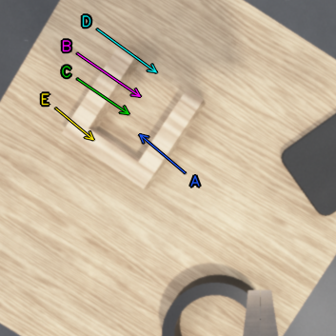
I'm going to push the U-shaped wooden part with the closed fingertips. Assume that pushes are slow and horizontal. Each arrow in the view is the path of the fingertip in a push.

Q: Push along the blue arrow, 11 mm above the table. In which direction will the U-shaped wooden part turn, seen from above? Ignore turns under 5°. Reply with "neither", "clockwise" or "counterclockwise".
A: neither
